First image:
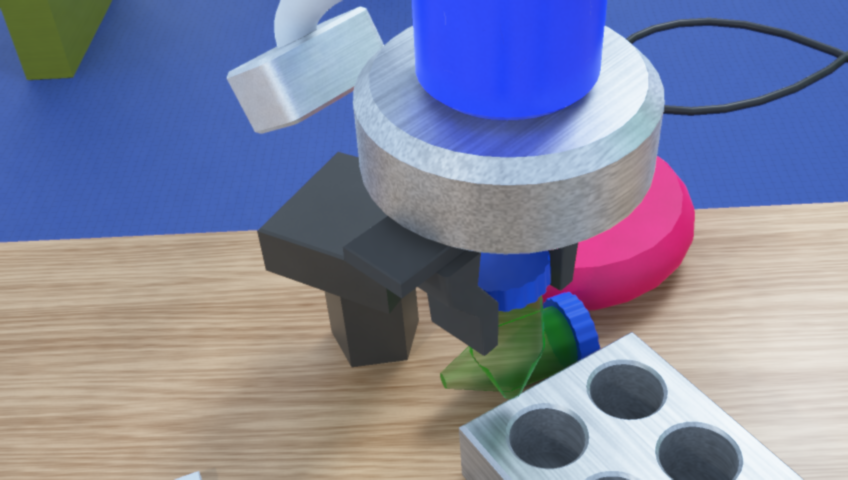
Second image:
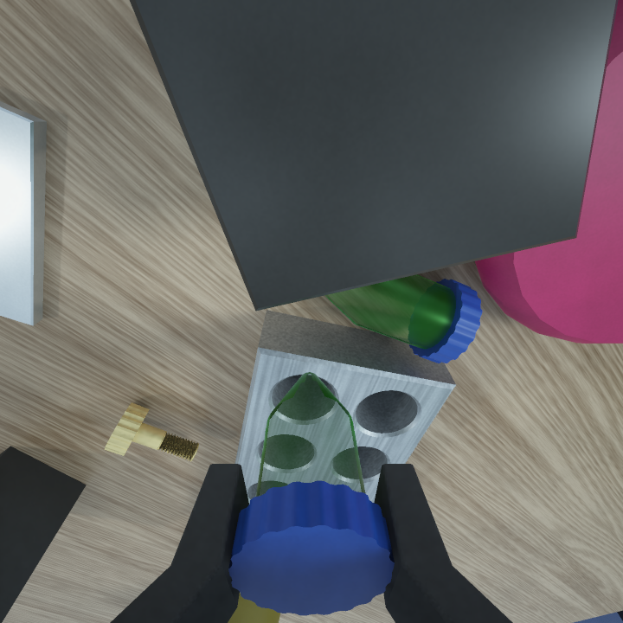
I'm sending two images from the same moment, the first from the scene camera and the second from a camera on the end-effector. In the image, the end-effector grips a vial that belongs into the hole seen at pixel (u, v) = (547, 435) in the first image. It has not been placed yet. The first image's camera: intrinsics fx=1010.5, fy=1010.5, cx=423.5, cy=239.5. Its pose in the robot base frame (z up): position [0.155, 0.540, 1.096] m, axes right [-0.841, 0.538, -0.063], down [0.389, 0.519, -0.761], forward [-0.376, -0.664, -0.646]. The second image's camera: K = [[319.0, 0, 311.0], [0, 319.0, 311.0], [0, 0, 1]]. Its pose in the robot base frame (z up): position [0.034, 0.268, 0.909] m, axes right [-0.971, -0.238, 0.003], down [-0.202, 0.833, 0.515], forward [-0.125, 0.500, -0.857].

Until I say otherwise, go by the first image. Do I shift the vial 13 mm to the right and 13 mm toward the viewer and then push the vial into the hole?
No. Swing the vial's tail end 3 degrees to the right and 4 degrees toward the viewer, pivoting on its leading end. Then make that move, and push it straight in.
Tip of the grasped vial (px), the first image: [511, 393]
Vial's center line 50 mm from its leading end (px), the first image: [501, 283]
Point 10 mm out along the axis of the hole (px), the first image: [547, 416]
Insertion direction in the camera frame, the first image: [0.06, 0.76, 0.65]
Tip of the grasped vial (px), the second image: [309, 379]
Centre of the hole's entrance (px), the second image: [303, 401]
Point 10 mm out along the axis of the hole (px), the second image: [303, 420]
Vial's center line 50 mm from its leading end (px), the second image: [311, 521]
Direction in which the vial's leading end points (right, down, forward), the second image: [-0.01, -0.44, 0.90]
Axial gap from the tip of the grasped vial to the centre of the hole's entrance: 7 mm
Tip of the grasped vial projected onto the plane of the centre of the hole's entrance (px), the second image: [309, 367]
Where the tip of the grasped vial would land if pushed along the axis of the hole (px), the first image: [511, 405]
